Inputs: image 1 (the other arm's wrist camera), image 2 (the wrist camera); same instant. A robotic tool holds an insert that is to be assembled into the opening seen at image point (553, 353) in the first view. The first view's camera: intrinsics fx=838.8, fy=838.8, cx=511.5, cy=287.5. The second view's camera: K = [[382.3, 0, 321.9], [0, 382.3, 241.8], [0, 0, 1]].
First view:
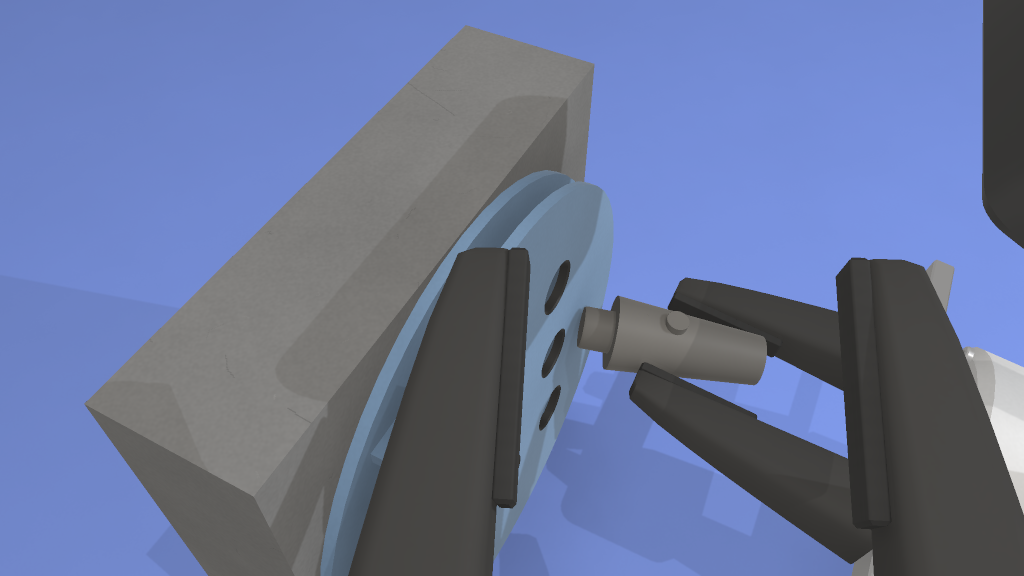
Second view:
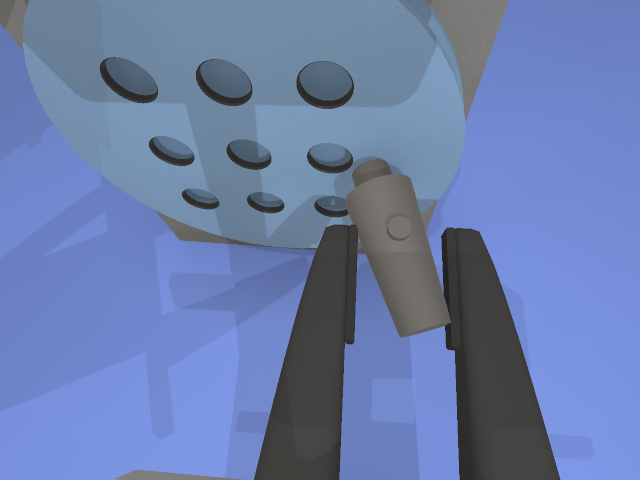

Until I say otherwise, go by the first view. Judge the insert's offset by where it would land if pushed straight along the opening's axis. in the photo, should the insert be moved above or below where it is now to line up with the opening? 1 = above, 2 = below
2

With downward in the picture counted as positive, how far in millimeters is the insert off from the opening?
-8.9 mm

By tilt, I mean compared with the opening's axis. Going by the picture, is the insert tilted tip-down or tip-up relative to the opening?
tip-down

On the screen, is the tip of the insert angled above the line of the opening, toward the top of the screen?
No

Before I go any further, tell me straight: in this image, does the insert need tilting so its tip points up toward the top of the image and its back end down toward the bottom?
Yes

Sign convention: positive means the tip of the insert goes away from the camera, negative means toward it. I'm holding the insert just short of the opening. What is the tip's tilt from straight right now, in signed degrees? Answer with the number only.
-19

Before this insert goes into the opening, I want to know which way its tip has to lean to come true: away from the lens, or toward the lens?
Away from the lens

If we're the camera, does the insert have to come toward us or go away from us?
toward us

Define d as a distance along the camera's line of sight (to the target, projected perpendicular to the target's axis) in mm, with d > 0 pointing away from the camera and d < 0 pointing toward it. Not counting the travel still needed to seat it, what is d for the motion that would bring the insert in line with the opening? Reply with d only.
-7.6

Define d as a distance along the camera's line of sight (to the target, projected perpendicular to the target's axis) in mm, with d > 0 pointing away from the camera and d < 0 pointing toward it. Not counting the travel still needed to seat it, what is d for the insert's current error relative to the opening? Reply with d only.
7.6
